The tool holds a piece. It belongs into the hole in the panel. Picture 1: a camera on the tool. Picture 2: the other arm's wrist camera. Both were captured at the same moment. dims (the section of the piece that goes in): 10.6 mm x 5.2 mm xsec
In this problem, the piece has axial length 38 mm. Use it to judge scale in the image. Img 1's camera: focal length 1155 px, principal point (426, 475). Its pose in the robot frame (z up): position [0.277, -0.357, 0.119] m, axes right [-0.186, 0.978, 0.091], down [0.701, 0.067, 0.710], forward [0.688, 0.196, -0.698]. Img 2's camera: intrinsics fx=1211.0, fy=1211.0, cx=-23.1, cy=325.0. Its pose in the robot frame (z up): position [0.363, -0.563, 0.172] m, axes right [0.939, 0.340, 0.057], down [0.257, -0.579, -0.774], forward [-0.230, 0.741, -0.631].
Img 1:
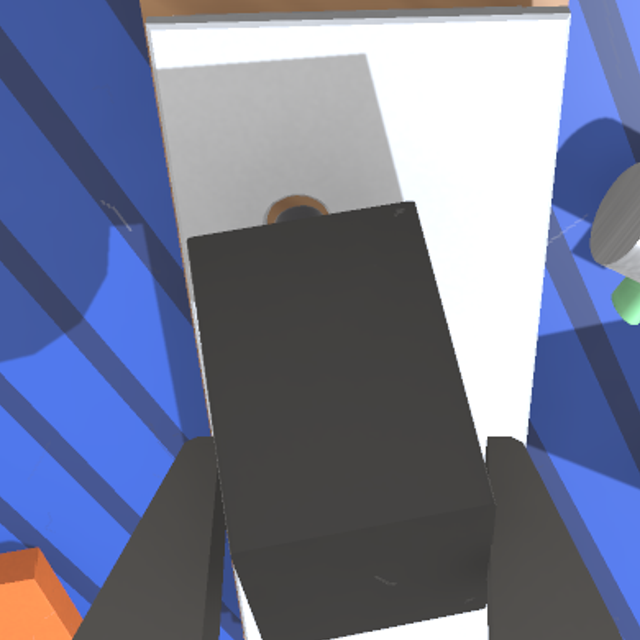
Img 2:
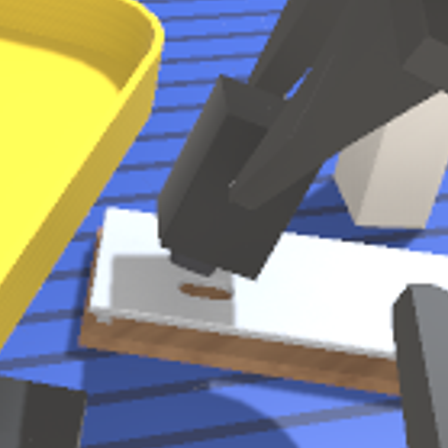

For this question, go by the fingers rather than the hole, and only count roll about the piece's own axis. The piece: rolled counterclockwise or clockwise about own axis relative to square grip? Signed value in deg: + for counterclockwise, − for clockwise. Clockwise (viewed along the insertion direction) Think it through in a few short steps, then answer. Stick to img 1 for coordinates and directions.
Across its tip, its midline runs from (278, 244) to (326, 236)
Square in the fingers, that would run from (277, 244) to (326, 236)
So it's rolled about 1° counterclockwise
Answer: 1
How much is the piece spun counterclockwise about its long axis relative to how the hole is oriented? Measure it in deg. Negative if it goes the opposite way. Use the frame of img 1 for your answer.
4
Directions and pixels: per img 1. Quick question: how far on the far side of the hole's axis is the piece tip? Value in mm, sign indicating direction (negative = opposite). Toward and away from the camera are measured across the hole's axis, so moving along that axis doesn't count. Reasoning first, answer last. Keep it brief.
Img 1: tip at (302, 240), hole at (300, 247)
Img 2: tip at (190, 265), hole at (206, 287)
Let g be the gap along the axis, d the offset away from img 1's camera, and s the offset to the right in img 1
s ≈ 0.2 mm
In img 1 it looks -0.7 mm out along the axis: 0.56 g + 0.83 d = -0.7
In img 2 it looks 4.0 mm out along the axis: 0.81 g + 0.04 d + 0.58 s = 4.0
Solving: g = 5.0 mm, d = -4.2 mm
Answer: -4.2
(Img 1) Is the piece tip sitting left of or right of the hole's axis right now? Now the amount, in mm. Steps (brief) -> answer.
Tip at (302, 240), hole at (300, 247)
Gap along the axis ≈ 4.9 mm
Pushed straight in, it lands at (301, 212)
Its miss has a component of 2.0 px right
Scale that way ≈ 9.66 px/mm
Offset = 2.0 / 9.66 = 0.2 mm
Answer: 0.2 mm right
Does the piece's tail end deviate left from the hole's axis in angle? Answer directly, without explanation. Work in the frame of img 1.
no
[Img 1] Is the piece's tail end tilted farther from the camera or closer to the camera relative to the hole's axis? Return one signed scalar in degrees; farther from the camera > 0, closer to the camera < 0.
15
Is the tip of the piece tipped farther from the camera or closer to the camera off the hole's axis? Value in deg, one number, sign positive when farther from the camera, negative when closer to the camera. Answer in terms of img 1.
-15
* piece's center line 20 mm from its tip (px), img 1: (335, 406)
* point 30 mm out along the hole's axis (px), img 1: (305, 444)
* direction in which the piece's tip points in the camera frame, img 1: [-0.20, -0.86, 0.47]
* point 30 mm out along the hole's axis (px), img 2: (232, 169)
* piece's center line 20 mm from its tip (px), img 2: (232, 187)
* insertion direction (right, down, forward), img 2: [-0.06, 0.77, 0.63]
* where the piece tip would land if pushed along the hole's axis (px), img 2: (186, 284)
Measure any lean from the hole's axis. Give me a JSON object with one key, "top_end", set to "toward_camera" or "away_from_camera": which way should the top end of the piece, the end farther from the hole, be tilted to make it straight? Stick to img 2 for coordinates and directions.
{"top_end": "toward_camera"}
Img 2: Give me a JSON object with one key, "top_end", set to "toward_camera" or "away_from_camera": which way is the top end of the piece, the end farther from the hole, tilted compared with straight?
{"top_end": "away_from_camera"}
